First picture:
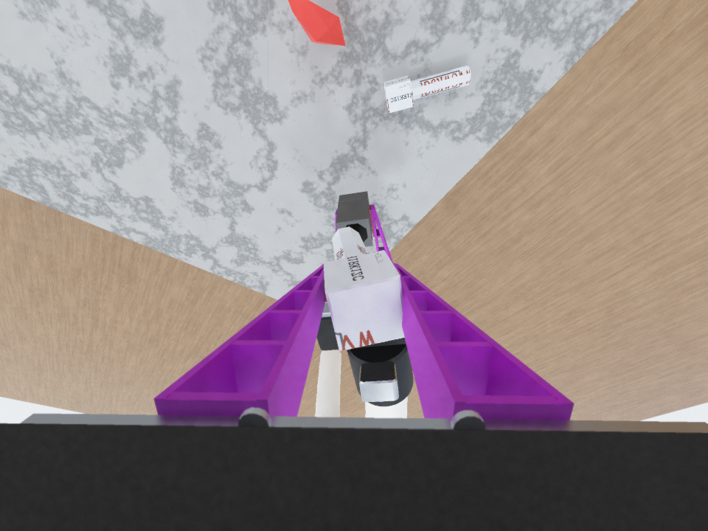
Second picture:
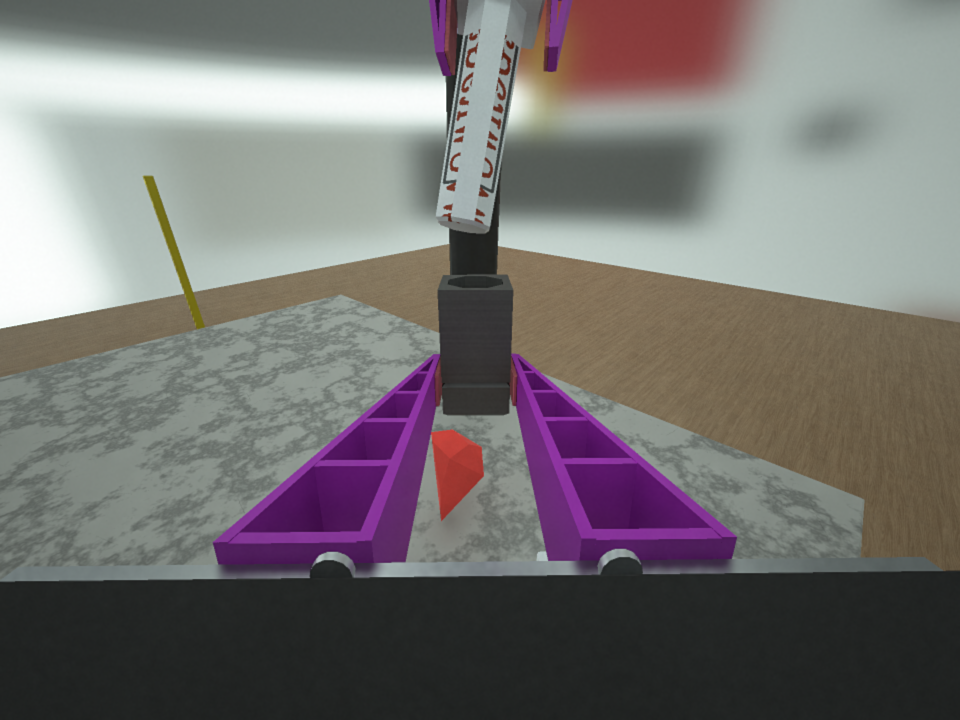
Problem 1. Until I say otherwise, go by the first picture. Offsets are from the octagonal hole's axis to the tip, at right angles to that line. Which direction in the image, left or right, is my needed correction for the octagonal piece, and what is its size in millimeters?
Right, 6 mm
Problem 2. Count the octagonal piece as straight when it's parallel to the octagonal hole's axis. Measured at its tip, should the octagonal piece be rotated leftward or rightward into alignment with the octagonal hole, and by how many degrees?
Rightward, 7°
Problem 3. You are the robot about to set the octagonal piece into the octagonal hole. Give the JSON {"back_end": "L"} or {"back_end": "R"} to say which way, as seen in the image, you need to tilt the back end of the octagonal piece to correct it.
{"back_end": "L"}
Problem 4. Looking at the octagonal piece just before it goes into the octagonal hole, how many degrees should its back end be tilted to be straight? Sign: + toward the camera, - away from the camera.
-17°
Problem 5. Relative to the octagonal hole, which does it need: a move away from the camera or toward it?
away
